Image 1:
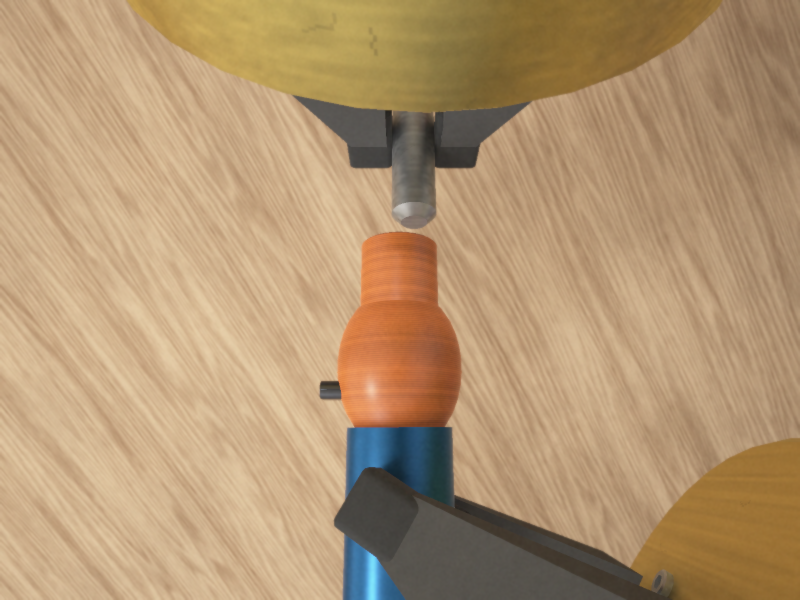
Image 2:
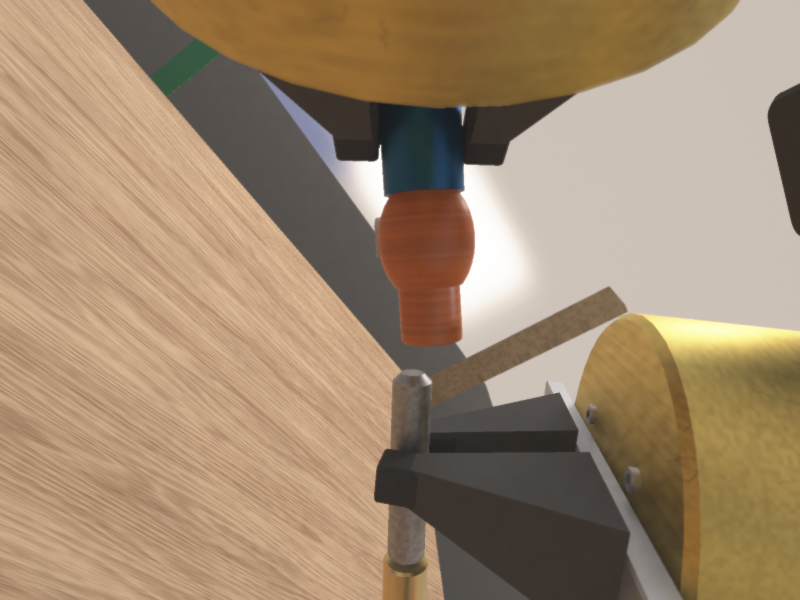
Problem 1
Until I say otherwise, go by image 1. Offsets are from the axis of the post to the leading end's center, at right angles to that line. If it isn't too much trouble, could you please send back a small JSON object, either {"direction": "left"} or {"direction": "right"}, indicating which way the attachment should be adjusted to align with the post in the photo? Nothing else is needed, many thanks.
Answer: {"direction": "right"}

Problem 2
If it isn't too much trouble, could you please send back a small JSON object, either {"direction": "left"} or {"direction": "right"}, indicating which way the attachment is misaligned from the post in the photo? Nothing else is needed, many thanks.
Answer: {"direction": "left"}

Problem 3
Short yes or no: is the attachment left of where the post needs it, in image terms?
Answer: Yes

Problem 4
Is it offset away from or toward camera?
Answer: Toward

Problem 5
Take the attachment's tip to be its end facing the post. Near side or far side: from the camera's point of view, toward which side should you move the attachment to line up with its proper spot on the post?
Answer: Far side

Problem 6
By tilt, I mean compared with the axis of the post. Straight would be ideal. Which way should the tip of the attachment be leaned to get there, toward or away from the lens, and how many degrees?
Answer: Away from the lens, 5.4°
